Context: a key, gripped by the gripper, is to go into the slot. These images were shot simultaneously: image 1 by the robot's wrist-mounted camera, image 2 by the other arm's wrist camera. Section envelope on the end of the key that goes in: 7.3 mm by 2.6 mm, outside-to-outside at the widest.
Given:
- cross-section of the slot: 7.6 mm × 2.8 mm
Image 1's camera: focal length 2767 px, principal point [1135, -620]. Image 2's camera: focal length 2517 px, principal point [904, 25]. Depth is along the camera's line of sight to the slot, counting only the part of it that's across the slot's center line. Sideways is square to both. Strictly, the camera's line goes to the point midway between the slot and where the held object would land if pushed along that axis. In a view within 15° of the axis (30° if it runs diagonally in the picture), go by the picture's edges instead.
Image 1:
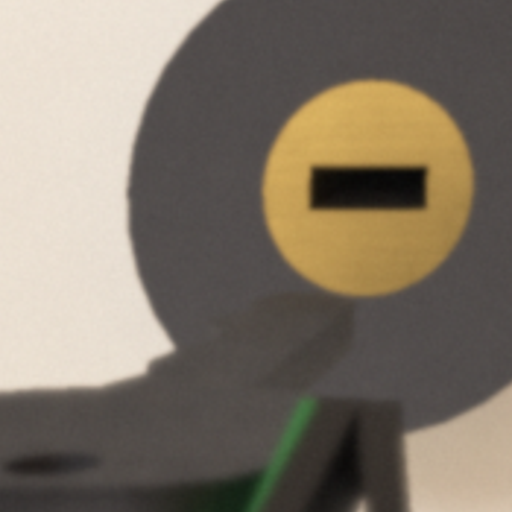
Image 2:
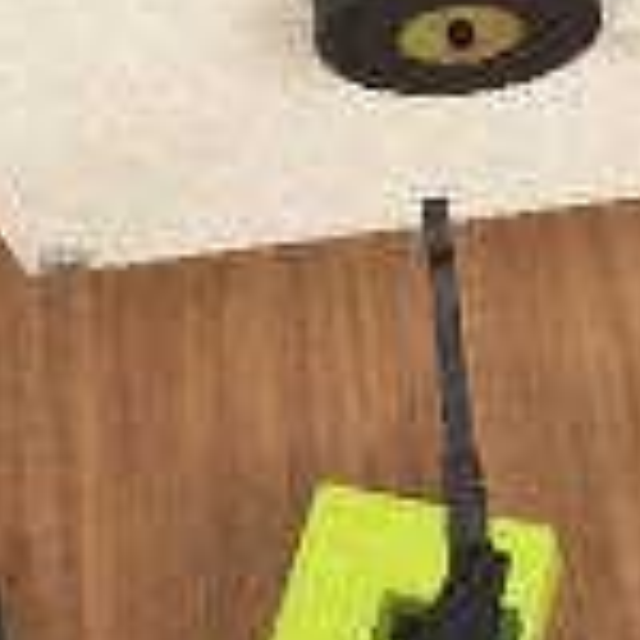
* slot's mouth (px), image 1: [368, 187]
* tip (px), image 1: [300, 315]
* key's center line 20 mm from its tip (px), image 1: [205, 388]
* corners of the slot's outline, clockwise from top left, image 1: [310, 165], [428, 164], [427, 209], [308, 210]
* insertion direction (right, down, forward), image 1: [-0.01, 0.15, 0.99]
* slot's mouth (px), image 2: [460, 34]
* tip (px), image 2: [434, 200]
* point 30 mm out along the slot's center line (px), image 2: [487, 293]
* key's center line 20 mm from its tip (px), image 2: [453, 383]
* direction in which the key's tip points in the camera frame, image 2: [-0.17, -0.91, 0.38]
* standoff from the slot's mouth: 18.5 mm
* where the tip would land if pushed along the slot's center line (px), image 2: [419, 44]
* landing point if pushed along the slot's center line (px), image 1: [382, 260]
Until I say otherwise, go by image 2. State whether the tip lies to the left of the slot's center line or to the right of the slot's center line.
left
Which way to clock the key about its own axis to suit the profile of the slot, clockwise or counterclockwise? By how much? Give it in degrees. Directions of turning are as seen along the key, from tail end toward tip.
counterclockwise, 1 degree
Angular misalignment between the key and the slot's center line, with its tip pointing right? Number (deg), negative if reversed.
0
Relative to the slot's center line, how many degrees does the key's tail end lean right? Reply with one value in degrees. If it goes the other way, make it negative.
0
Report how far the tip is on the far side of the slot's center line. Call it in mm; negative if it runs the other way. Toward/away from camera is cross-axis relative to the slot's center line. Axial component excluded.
1.3
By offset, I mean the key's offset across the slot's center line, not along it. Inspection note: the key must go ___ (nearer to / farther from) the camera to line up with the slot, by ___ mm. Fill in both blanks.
Nearer to, 1.3 mm
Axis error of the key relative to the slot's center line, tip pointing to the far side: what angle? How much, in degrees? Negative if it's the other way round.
-3
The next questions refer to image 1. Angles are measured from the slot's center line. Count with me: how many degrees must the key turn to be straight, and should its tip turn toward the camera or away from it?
2 degrees, toward the camera.
